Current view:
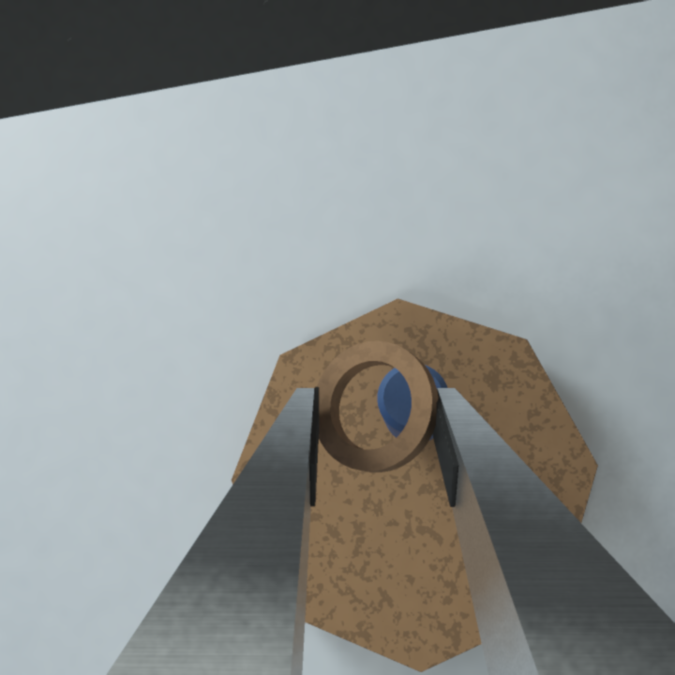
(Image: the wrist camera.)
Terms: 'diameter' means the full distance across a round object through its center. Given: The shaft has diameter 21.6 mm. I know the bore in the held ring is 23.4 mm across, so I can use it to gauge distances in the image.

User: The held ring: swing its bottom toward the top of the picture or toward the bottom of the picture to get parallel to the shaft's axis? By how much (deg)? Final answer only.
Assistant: 3 degrees up

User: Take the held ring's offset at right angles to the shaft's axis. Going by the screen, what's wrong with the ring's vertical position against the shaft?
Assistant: It's low

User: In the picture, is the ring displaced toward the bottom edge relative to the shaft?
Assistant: Yes

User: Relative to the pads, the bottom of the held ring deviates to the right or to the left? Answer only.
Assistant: Right

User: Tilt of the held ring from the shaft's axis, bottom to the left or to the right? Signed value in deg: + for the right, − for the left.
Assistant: +20

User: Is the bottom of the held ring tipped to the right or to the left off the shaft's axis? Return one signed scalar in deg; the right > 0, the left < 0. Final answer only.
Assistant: +20

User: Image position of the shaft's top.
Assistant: (413, 397)

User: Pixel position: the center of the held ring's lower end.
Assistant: (378, 407)

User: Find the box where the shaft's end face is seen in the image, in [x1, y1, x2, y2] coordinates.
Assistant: [383, 368, 443, 426]

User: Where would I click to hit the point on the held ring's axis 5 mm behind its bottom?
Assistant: (370, 404)

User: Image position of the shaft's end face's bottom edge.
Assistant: (414, 426)

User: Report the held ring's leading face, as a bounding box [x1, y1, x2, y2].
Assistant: [322, 345, 439, 472]

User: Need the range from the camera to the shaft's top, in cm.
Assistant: 20.2 cm

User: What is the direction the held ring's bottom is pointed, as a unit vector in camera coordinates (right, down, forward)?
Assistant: [0.47, 0.26, 0.85]

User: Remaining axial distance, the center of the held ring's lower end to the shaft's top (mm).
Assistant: Hard to tell when looking along the axis: probably 13 to 34 mm. A side view would help.

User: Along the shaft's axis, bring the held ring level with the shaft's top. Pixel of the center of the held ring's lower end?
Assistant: (382, 416)

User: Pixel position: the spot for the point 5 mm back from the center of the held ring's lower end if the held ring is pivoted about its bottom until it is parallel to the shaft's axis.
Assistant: (376, 405)

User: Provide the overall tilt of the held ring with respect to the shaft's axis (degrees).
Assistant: 21
